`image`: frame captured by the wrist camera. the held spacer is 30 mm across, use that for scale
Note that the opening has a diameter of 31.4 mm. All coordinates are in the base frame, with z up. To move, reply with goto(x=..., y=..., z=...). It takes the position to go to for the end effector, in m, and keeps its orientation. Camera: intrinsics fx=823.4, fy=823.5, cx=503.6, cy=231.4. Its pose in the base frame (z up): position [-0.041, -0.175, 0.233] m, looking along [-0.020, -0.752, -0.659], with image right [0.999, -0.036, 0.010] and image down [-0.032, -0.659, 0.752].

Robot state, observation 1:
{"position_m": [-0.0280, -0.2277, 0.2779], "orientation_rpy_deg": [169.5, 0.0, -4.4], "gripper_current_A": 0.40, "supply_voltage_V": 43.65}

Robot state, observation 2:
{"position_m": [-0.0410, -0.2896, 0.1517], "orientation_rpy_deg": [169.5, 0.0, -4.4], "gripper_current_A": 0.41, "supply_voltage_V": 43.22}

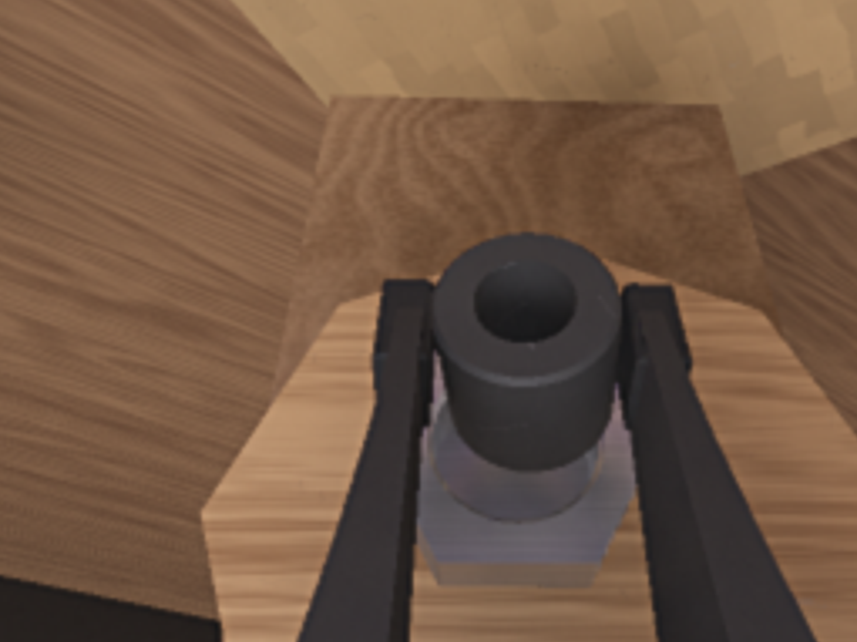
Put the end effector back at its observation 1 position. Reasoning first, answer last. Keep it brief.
Now at [-0.0410, -0.2896, 0.1517]
Move by [0.0130, 0.0619, 0.1262]
x: -0.0410 + 0.0130 = -0.0280
y: -0.2896 + 0.0619 = -0.2277
z: 0.1517 + 0.1262 = 0.2779
=> goto(x=-0.0280, y=-0.2277, z=0.2779)
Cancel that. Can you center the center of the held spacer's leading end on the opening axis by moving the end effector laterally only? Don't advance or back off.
goto(x=-0.0432, y=-0.2894, z=0.1548)
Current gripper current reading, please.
0.41 A
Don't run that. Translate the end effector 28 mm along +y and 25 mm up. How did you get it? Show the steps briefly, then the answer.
Now at [-0.0410, -0.2896, 0.1517]
Move by [0.0000, 0.0280, 0.0250]
x: -0.0410 + 0.0000 = -0.0410
y: -0.2896 + 0.0280 = -0.2616
z: 0.1517 + 0.0250 = 0.1767
=> goto(x=-0.0410, y=-0.2616, z=0.1767)
